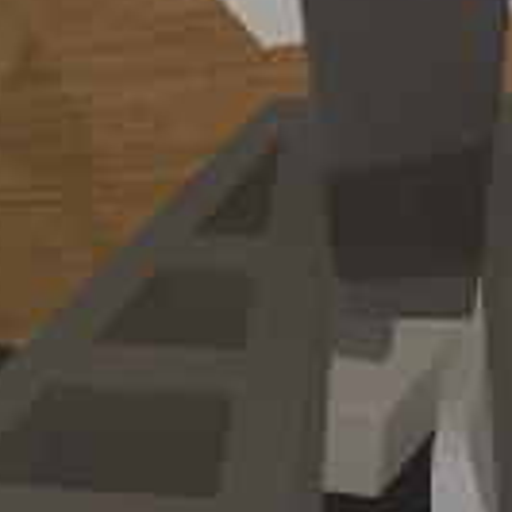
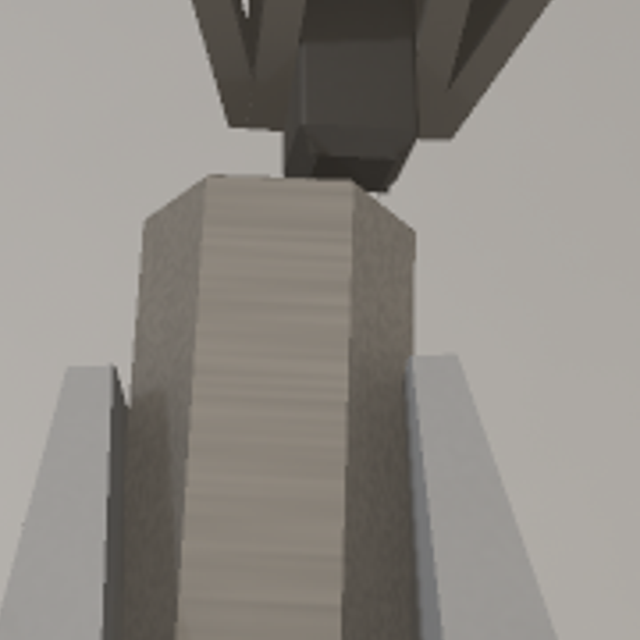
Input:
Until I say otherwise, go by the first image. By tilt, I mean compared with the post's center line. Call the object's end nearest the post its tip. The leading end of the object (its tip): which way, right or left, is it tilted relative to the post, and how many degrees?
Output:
Right, 2°
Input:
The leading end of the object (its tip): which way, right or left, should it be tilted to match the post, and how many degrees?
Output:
Left, 2°
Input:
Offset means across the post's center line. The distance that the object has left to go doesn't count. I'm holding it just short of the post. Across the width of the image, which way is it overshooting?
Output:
To the left.
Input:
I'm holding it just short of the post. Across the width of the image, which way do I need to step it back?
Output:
To the right.
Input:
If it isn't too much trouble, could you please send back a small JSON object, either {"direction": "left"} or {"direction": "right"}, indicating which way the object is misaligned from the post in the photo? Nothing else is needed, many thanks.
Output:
{"direction": "left"}
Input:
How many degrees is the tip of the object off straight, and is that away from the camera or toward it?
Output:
3°, toward the camera
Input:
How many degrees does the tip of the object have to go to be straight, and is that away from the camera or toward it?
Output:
3°, away from the camera
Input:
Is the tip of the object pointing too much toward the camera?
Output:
Yes
